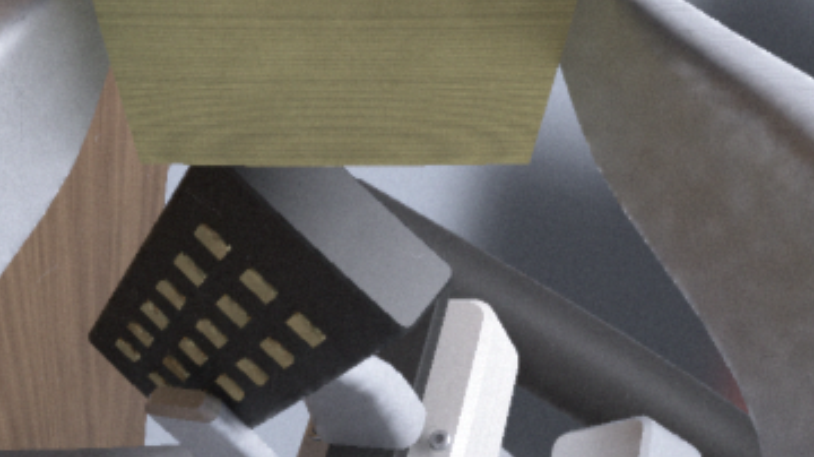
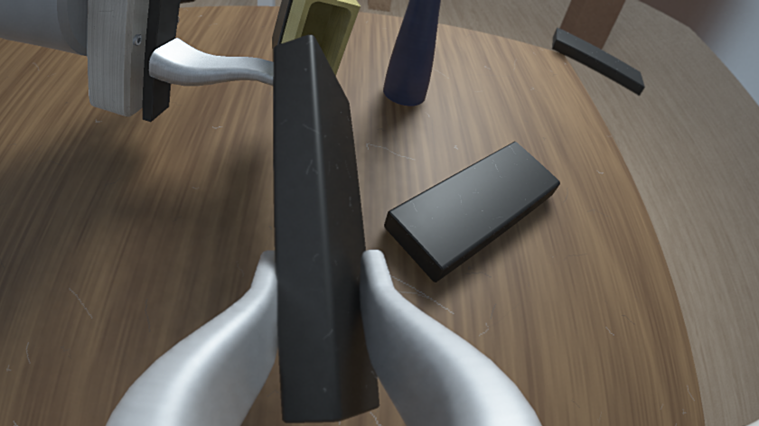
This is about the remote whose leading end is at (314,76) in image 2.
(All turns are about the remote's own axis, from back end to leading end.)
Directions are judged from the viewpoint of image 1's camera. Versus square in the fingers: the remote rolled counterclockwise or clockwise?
clockwise

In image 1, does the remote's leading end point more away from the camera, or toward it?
toward

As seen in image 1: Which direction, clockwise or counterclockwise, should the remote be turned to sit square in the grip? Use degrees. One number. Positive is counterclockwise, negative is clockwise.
20

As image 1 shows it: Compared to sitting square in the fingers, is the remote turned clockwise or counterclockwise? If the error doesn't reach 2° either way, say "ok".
clockwise
